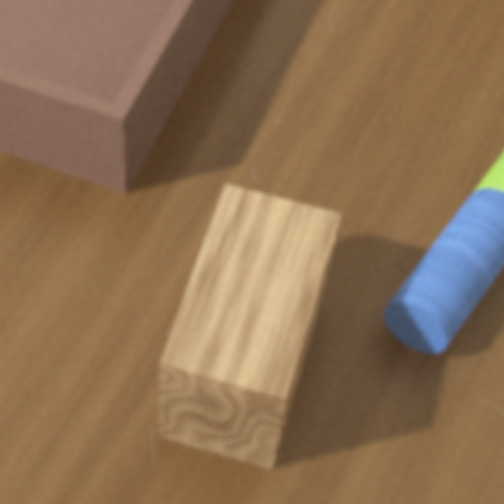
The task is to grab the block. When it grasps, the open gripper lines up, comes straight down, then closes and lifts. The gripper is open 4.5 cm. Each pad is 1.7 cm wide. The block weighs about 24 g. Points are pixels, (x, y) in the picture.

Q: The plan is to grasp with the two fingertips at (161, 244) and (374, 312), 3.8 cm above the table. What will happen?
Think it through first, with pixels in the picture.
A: Way in: clear.
Between the pads: nothing. They close 0.5 cm short of it.
Answer: The fingers miss it, and close on air.
